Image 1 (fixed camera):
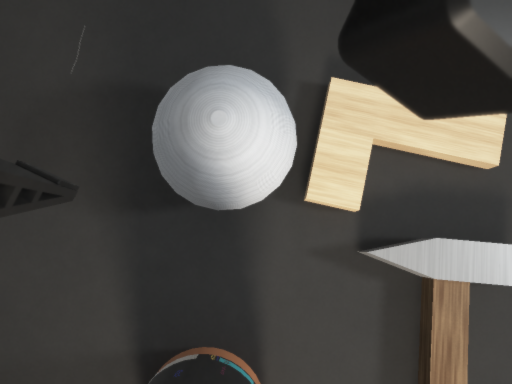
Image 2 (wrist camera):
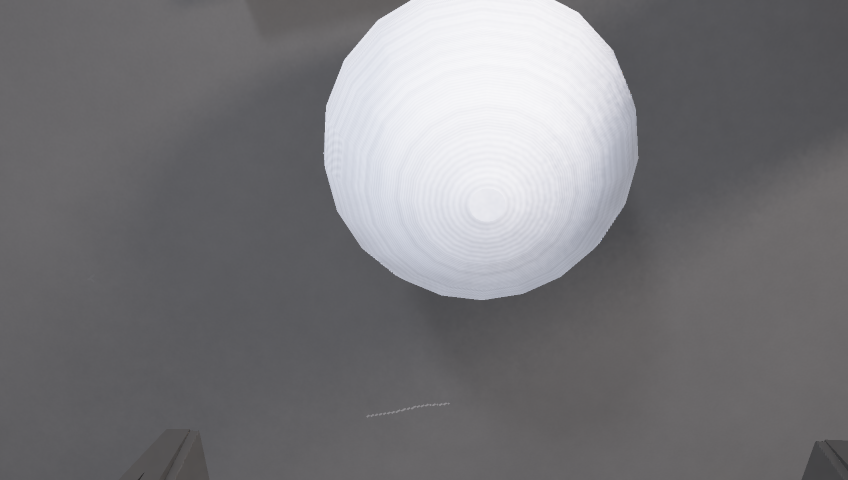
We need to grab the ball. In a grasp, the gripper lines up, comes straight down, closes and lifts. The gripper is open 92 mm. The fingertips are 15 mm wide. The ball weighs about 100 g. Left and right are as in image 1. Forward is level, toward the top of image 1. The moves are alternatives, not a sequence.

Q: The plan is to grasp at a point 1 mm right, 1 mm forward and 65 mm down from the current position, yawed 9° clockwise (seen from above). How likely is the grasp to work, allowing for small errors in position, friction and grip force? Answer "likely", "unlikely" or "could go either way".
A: unlikely

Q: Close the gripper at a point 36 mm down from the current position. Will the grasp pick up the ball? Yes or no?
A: No

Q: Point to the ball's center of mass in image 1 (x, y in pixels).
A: (225, 139)

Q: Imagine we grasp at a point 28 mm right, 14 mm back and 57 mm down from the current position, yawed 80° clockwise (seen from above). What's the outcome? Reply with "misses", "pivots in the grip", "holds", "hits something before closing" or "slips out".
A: holds

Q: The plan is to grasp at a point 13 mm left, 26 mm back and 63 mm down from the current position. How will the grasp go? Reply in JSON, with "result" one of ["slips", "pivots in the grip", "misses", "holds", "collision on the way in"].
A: {"result": "collision on the way in"}

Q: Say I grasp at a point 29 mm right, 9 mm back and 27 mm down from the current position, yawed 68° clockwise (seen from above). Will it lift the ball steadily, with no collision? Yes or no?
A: No

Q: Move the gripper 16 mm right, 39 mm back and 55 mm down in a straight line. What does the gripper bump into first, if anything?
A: The ball

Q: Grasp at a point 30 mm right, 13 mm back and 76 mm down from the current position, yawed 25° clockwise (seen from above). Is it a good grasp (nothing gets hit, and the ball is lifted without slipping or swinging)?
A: Yes
